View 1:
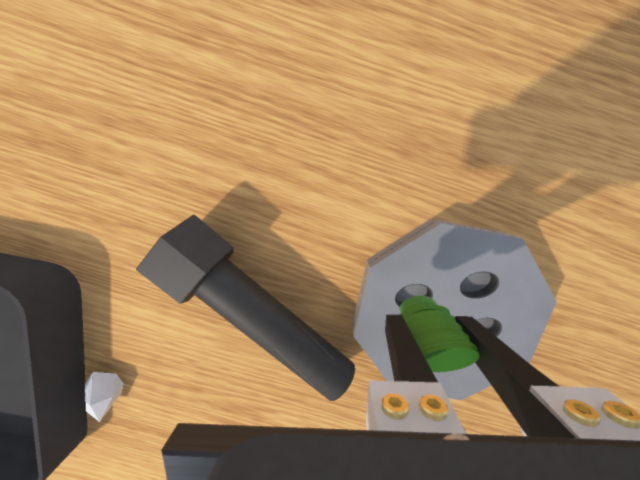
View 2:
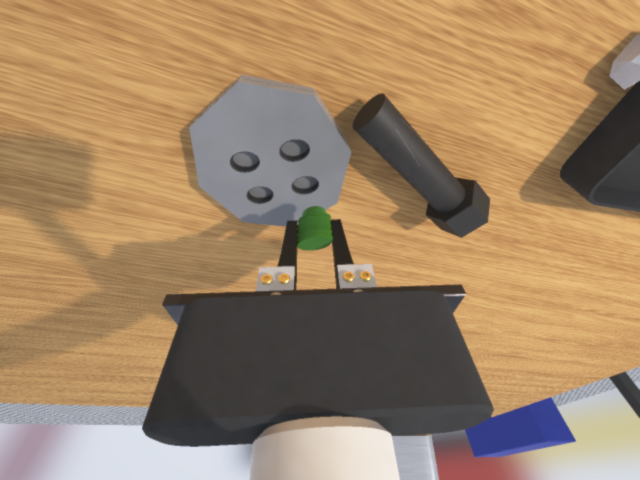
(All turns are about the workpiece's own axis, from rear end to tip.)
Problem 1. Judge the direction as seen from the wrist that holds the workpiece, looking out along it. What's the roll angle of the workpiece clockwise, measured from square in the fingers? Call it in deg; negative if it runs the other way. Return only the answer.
-11
